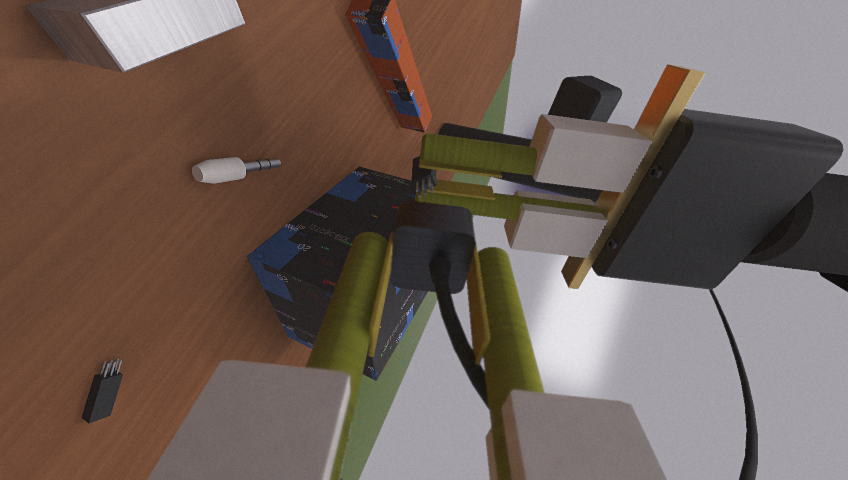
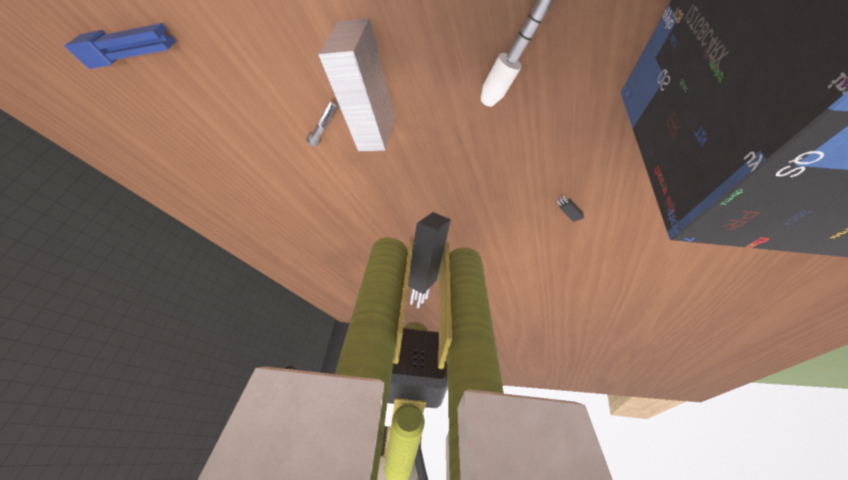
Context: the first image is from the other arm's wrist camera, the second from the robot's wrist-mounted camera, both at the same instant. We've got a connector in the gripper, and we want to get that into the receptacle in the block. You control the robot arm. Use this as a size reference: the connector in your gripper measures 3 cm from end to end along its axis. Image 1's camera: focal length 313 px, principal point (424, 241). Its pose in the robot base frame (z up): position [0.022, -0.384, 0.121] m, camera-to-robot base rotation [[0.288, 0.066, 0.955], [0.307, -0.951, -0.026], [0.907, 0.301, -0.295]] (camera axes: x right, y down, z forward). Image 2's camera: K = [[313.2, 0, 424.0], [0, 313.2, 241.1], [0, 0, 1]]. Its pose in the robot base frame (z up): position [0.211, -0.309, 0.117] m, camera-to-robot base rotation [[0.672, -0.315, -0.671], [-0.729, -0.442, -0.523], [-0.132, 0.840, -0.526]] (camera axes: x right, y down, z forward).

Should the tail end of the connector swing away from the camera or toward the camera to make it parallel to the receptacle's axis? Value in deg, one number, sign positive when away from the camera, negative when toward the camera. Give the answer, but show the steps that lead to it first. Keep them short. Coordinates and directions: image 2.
Leading end at (418, 300)
30 mm back along its center line: (434, 221)
If it were straight, that would be at (432, 224)
The difference has a component of 3.3 px away from the camera
At about 2.0 px/mm, that's 3.3 / 2.0 = 1.6 mm
Its tail end leans asin(1.6 / 30) = 3° that way, so its leading end points toward the camera
Answer: -3
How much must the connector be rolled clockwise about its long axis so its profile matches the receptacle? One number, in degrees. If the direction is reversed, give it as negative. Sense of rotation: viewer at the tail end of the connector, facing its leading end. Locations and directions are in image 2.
-29
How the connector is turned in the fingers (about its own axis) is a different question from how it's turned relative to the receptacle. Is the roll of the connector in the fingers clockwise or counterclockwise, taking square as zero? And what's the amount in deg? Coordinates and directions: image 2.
clockwise, 29 degrees
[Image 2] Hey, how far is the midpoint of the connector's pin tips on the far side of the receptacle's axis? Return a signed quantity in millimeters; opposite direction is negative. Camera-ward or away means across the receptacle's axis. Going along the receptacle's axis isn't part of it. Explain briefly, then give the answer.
Image 2: leading end at (418, 300), receptacle at (418, 358)
Image 1: leading end at (424, 191), receptacle at (440, 233)
Let g be the gap along the axis, d the offset away from image 2's camera, and s the offset to the right in image 2
s ≈ -3.8 mm
In image 2 it looks 17.3 mm out along the axis: 0.55 g + 0.83 d + 0.02 s = 17.3
In image 1 it looks -6.2 mm across the axis (right is positive): -1.0 d - 0.04 s = -6.2
Solving: g = 22.0 mm, d = 6.4 mm
Answer: 6.4
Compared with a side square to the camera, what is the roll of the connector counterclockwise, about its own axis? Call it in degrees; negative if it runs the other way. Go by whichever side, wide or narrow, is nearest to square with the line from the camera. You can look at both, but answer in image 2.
-24
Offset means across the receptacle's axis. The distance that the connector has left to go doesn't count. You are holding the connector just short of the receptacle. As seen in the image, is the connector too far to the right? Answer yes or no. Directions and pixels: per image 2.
No
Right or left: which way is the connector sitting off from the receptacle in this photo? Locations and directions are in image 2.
left
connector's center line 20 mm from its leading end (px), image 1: (424, 170)
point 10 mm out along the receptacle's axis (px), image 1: (440, 217)
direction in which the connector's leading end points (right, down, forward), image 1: [0.01, 0.59, -0.81]
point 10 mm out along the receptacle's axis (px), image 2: (422, 341)
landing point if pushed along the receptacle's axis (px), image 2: (411, 341)
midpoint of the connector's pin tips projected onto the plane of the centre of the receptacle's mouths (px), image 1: (421, 223)
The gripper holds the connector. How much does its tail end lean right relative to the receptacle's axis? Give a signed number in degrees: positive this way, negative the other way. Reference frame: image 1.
-3
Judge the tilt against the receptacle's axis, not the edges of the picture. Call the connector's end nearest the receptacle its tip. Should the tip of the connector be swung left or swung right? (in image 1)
It should be swung left.
